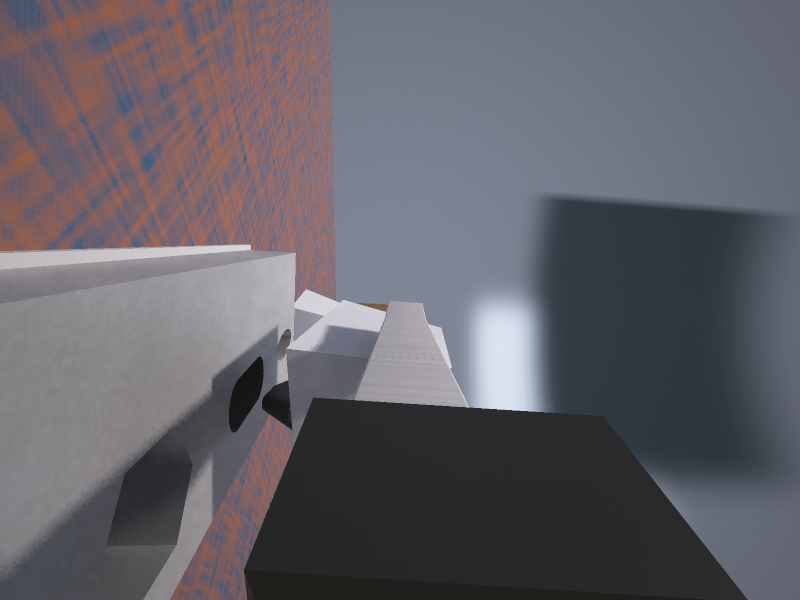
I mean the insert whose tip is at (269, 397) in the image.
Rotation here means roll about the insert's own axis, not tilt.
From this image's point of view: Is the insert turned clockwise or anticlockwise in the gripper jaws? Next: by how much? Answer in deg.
clockwise, 10 degrees
